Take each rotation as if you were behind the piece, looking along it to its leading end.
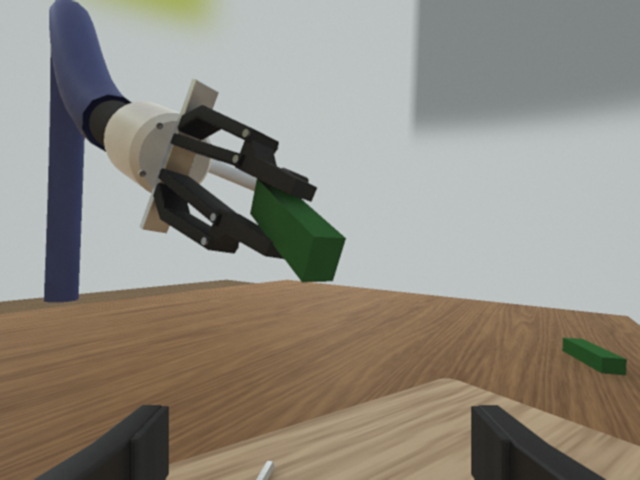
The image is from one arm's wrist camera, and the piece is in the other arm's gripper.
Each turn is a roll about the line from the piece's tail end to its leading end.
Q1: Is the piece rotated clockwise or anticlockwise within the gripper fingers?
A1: clockwise
